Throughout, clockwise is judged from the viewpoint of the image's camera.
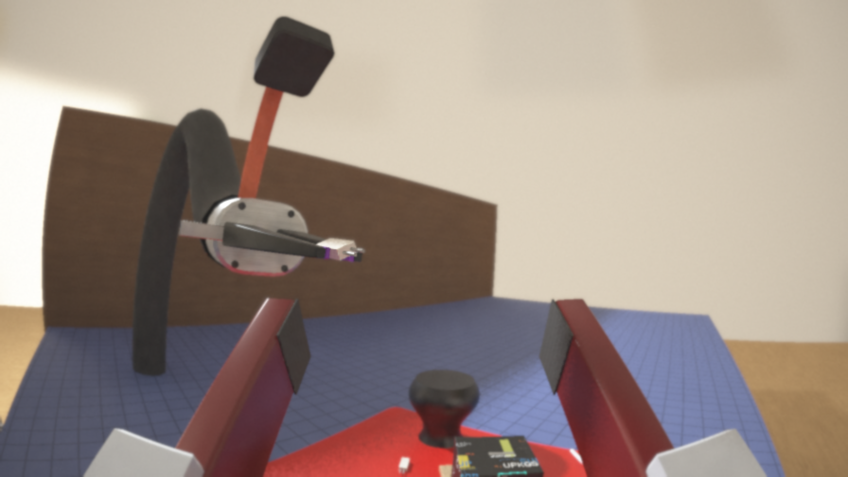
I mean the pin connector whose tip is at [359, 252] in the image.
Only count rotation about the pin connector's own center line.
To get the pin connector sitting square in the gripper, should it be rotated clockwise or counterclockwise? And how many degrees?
27 degrees clockwise
